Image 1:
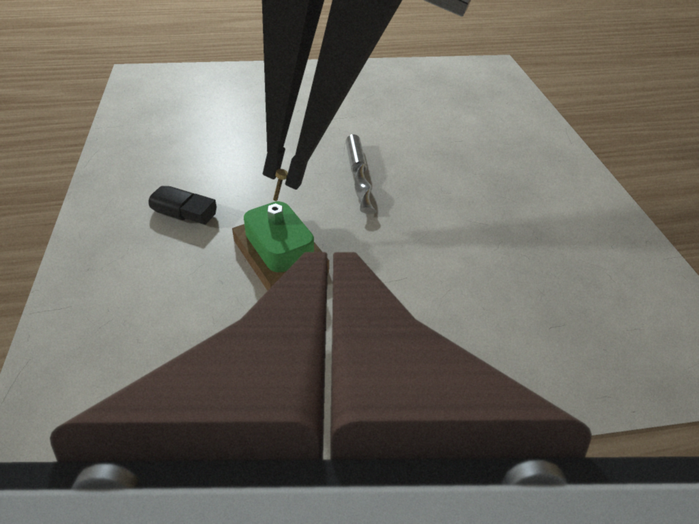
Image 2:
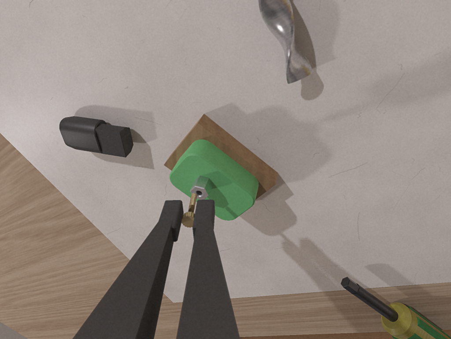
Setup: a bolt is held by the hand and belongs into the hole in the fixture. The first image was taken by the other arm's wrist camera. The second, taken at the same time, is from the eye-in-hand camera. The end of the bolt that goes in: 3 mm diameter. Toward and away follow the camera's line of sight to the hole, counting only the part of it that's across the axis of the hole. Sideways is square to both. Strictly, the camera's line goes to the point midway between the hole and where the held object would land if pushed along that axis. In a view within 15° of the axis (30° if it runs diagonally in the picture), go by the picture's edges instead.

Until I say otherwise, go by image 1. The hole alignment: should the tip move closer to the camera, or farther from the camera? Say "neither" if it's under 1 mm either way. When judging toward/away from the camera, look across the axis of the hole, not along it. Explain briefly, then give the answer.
Image 1: tip at x=275, y=199, hole at x=275, y=208
Image 2: tip at x=194, y=195, hole at x=198, y=193
Let g be the gap along the axis, d the offset away from image 1's camera, and s the offset to the right in image 1
s ≈ 0.5 mm
In image 1 it looks 5.4 mm out along the axis: 0.77 g + 0.63 d = 5.4
In image 2 it looks 1.8 mm out along the axis: 0.72 g - 0.44 d - 0.54 s = 1.8
Solving: g = 4.6 mm, d = 2.9 mm
Answer: Closer
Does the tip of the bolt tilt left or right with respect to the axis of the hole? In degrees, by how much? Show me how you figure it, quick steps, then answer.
Tip at x=275, y=199
20 mm back along its center line: x=281, y=173
If it were straight, that would be at x=273, y=173
The difference has a component of 8.6 px right
At about 1.68 px/mm, that's 8.6 / 1.68 = 5.1 mm
Its rear end leans asin(5.1 / 20) = 15° that way, so its tip points left
Answer: 15° left
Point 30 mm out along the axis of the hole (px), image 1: x=272, y=168
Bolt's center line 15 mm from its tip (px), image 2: x=190, y=213
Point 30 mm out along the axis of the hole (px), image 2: x=179, y=236
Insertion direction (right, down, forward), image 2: [0.23, -0.59, 0.77]
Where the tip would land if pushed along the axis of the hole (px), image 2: x=196, y=189
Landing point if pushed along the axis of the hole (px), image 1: x=275, y=205
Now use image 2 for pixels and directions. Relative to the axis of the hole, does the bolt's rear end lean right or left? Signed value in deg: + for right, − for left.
+9
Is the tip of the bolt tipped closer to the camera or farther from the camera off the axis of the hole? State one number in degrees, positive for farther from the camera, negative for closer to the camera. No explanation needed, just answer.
+12
